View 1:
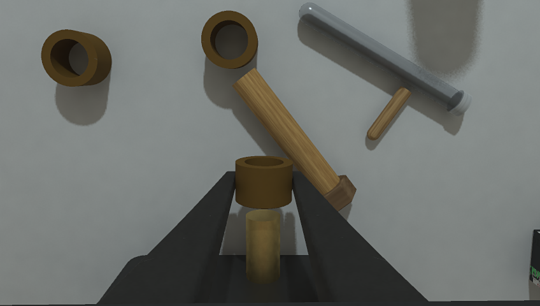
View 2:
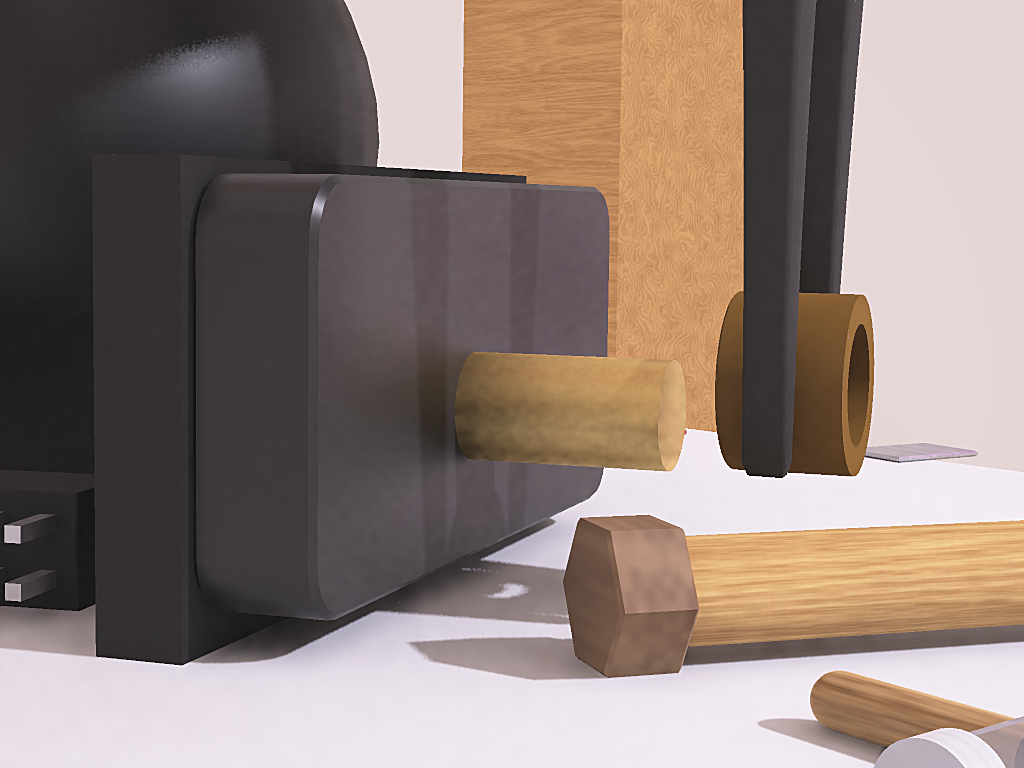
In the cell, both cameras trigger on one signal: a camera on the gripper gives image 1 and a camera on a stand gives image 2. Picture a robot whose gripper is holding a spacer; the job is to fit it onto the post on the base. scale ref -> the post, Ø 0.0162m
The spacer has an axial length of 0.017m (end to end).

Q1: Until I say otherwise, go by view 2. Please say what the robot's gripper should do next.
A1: Shift the spacer 5.5 mm toward the bottom of the picture and 0.9 mm away from the viewer. Then slide it straight on.
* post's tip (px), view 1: [263, 215]
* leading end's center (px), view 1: [263, 199]
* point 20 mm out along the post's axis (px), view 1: [262, 173]
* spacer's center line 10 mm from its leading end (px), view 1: [263, 178]
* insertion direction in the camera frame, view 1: [0.00, 0.98, 0.20]
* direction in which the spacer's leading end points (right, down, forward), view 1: [-0.02, 0.98, 0.20]
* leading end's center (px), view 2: [736, 380]
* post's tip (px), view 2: [672, 415]
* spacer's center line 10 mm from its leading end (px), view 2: [805, 383]
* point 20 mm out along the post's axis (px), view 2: [809, 422]
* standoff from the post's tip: 9.3 mm
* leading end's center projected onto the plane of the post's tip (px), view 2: [672, 377]
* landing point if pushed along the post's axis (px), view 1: [263, 219]
